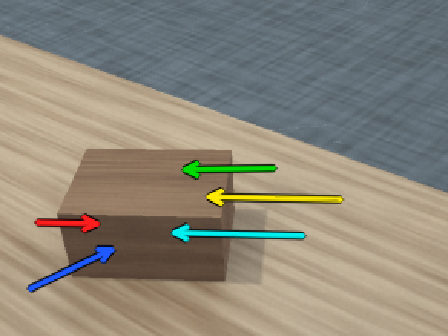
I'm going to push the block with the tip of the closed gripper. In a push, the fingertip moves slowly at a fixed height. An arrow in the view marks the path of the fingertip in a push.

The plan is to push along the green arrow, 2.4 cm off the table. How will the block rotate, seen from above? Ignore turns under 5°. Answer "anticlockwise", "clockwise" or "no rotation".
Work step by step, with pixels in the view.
The push goes from [273, 168] to [185, 169].
In the view, it goes mostly left.
The center of mass is at [153, 212]. Projected to the push's height, it's at [151, 200].
The push's line passes above the center of mass.
Pushing left, above the center of mass, turns it counterclockwise.
Answer: anticlockwise
